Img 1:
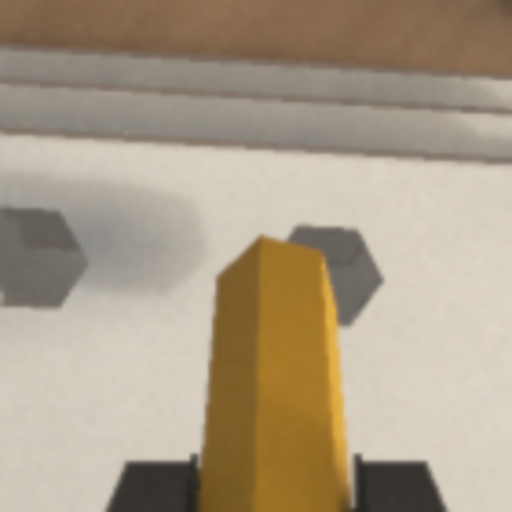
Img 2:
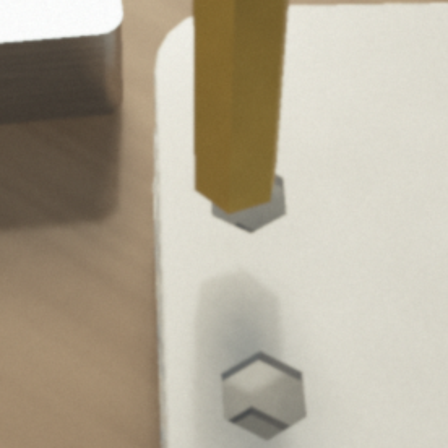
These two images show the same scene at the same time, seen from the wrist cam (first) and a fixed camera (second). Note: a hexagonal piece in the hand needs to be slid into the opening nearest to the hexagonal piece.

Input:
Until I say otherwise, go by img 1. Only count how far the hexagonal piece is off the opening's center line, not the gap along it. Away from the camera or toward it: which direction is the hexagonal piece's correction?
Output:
Away from the camera.
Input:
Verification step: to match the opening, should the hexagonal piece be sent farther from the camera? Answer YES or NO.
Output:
YES
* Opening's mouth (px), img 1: [323, 276]
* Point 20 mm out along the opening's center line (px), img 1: [321, 339]
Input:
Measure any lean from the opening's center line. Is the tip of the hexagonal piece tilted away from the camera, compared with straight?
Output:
Yes
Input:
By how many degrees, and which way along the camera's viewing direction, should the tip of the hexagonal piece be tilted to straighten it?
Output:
2° toward the camera
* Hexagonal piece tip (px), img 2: [235, 177]
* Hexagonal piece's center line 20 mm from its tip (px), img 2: [238, 100]
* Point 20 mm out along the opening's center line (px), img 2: [255, 129]
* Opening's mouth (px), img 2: [247, 196]
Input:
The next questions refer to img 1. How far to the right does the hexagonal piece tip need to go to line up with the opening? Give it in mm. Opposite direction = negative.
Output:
+5
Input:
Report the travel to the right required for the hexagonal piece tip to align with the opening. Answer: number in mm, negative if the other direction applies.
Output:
+5
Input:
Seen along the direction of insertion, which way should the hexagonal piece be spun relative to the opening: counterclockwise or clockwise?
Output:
It should be spun counterclockwise.
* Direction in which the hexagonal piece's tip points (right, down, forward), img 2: [0.03, 0.64, 0.77]
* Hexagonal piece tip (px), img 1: [276, 292]
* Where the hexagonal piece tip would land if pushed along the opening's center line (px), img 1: [280, 249]
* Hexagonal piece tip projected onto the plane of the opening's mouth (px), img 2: [231, 224]
